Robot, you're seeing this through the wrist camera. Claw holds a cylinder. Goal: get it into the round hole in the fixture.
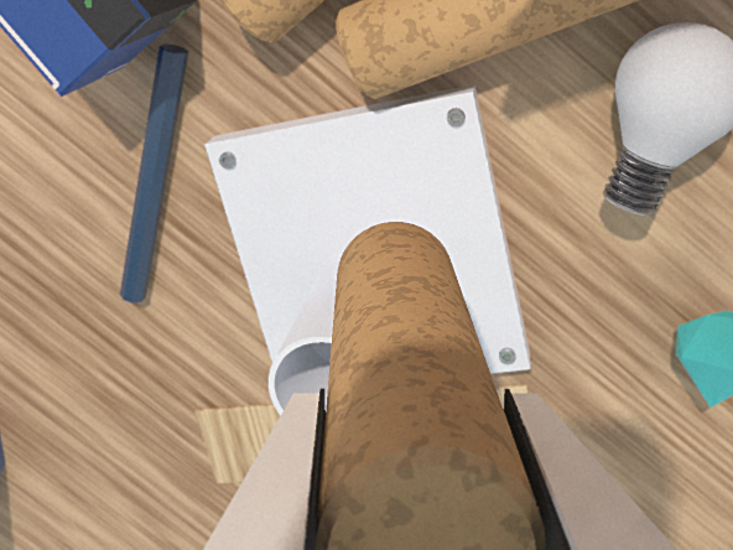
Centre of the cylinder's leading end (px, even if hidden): [394, 275]
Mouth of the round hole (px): [327, 390]
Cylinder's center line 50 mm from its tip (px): [409, 385]
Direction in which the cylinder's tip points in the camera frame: [0.00, -0.21, 0.98]
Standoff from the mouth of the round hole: 9.9 mm
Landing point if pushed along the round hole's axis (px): [401, 255]
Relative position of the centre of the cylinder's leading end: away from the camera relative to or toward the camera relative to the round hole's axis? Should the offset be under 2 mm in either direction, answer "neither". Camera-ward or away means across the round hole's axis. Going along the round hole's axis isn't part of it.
Toward
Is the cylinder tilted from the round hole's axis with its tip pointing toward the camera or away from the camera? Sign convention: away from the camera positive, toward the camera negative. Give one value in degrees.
10.5
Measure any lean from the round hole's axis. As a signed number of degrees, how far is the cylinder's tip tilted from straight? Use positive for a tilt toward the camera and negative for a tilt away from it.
-10.5°
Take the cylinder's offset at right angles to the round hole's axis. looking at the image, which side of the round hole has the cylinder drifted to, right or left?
right
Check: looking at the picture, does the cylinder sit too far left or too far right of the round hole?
Too far right
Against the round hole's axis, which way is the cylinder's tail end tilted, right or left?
Right
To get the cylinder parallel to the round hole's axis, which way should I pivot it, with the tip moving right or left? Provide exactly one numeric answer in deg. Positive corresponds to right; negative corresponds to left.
7.7
